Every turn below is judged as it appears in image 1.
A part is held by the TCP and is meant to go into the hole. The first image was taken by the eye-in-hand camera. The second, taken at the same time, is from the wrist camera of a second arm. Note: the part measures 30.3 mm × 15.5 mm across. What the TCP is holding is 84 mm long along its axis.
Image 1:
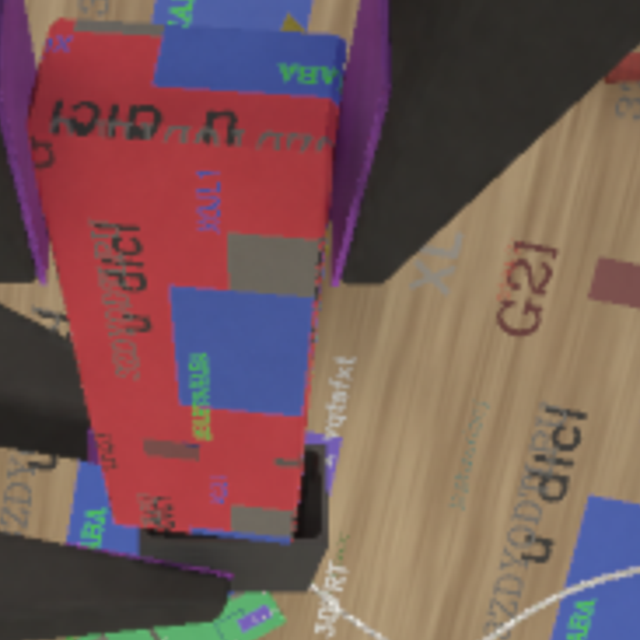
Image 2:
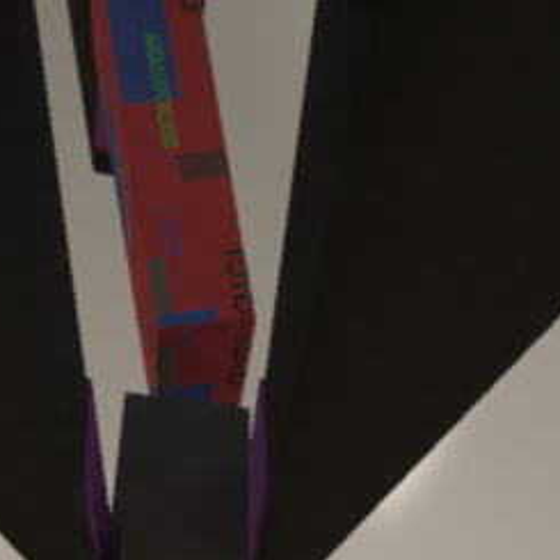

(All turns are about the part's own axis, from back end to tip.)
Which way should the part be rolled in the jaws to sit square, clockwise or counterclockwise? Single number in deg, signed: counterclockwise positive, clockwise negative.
8

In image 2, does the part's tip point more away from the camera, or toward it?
Toward

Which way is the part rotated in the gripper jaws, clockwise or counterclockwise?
Clockwise
